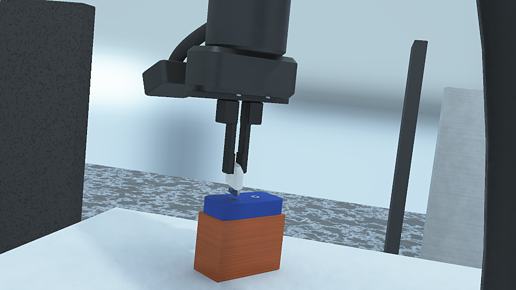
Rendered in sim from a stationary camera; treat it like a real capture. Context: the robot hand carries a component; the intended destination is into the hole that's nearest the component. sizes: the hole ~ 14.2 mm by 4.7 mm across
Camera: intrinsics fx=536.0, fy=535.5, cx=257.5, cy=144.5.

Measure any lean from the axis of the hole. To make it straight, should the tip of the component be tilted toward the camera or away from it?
The tip should be tilted 20.5° toward the camera.
